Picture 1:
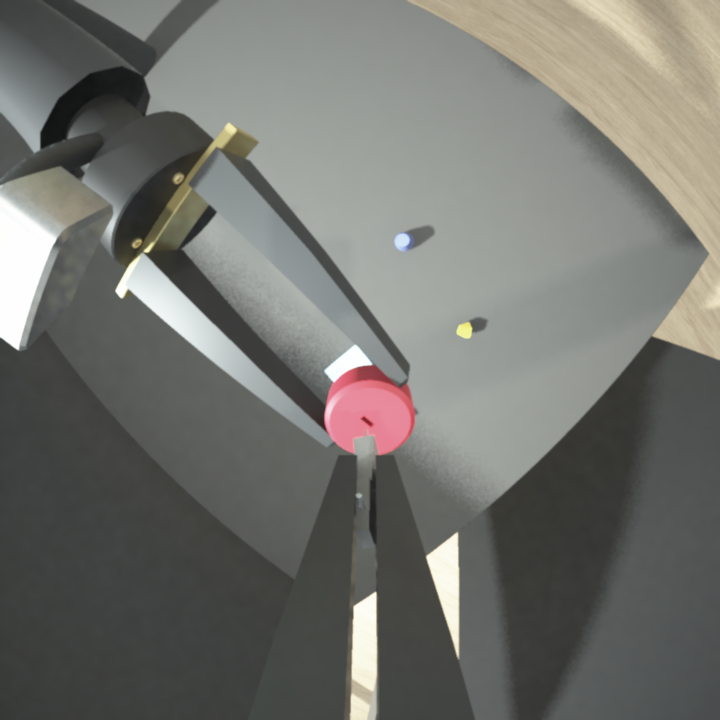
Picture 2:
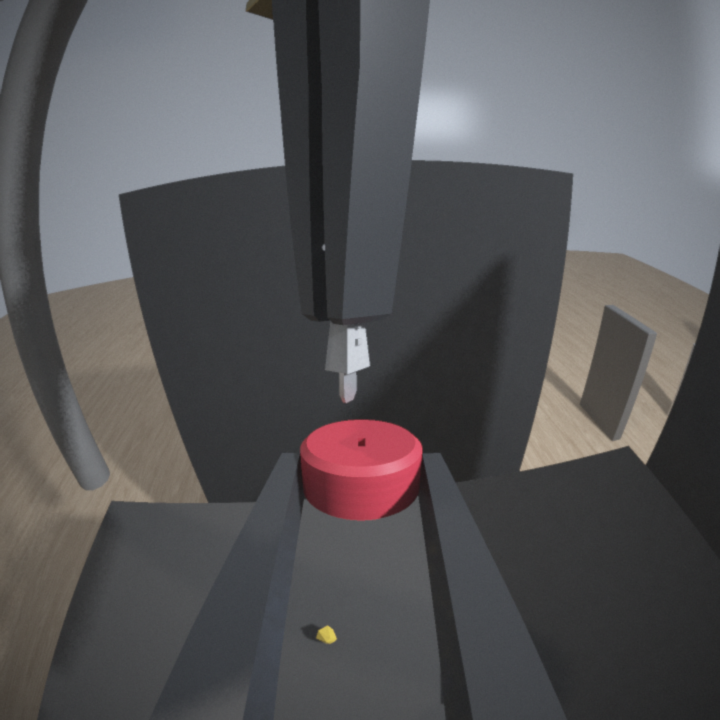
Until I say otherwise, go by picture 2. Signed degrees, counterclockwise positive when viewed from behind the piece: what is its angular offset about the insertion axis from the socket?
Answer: -33
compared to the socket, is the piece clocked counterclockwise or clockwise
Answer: clockwise
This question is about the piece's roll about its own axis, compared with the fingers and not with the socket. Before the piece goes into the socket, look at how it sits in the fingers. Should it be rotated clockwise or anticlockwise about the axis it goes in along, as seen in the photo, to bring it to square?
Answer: It should be rotated clockwise.
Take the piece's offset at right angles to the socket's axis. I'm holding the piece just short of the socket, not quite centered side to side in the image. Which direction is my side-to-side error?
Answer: Leftward.
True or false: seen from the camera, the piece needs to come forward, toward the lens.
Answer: False
